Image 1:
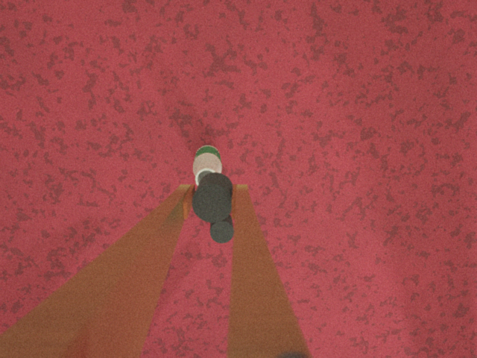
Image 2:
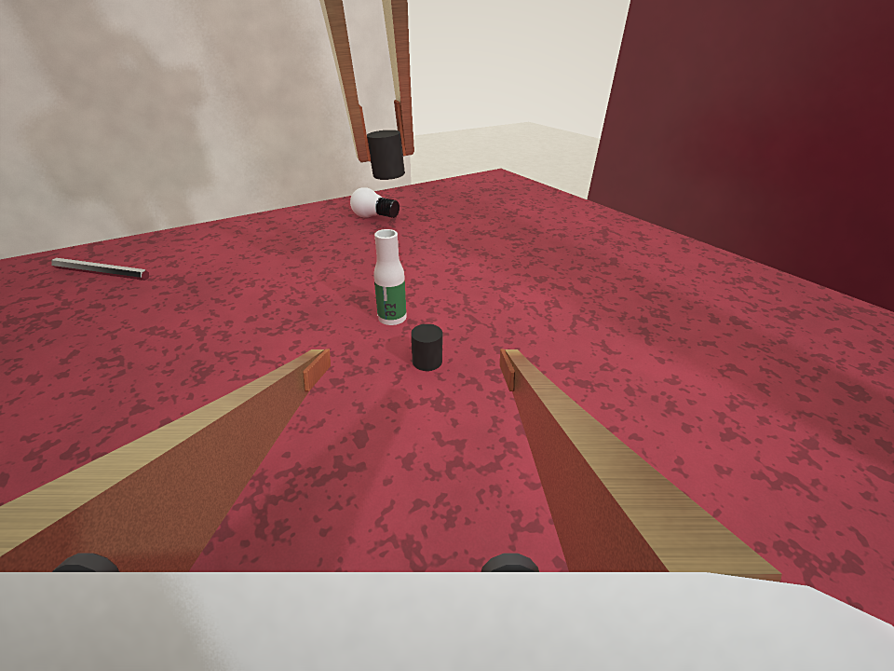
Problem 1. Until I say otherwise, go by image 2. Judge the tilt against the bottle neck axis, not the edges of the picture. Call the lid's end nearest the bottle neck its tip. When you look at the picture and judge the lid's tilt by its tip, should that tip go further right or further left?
The tip should go further left.
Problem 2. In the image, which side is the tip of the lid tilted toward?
Right
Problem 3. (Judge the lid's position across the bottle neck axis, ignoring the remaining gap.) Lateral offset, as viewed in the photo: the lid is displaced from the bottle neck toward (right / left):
Right
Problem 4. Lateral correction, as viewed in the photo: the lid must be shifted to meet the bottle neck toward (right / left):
Left
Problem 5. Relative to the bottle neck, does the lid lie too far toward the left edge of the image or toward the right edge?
It lies too far toward the right edge.
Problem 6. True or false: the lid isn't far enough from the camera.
False
